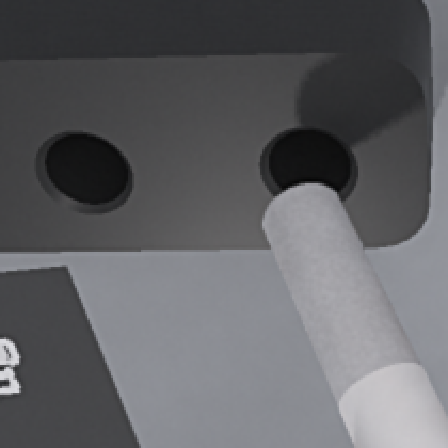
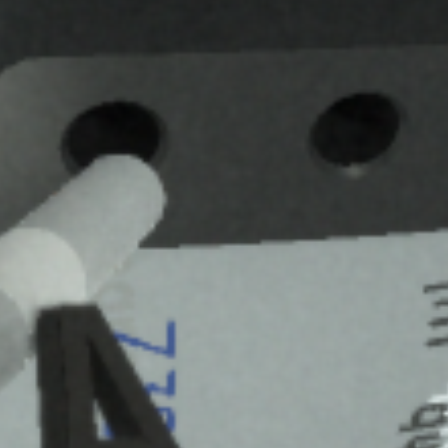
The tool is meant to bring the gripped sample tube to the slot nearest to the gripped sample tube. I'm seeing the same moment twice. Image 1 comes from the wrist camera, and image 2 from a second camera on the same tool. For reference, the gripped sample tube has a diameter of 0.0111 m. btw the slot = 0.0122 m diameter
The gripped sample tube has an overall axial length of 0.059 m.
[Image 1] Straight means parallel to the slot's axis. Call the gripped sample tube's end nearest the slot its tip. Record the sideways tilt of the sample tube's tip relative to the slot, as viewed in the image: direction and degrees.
Left, 30°
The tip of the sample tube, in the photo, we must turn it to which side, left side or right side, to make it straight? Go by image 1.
right
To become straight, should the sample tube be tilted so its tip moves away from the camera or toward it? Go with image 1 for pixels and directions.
It should be tilted so its tip moves away from the camera.
